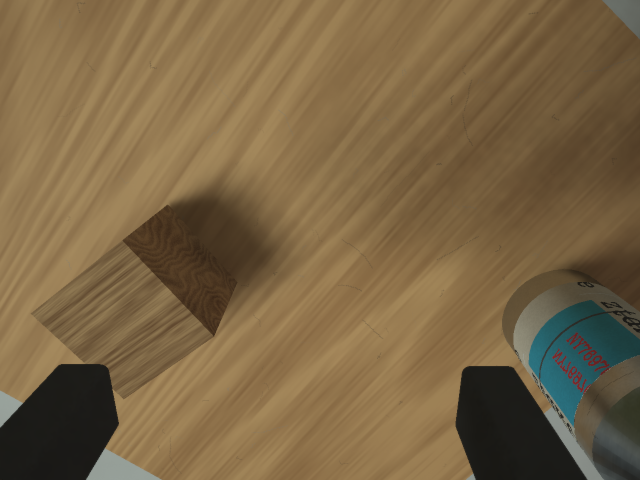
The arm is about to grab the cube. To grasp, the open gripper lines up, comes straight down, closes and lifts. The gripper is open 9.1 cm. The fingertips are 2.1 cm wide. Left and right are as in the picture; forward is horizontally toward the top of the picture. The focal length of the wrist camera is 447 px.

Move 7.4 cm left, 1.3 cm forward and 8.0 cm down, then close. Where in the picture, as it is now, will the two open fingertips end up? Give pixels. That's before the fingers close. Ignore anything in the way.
(20, 245) and (233, 245)

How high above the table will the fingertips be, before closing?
3.0 cm

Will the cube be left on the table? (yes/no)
yes
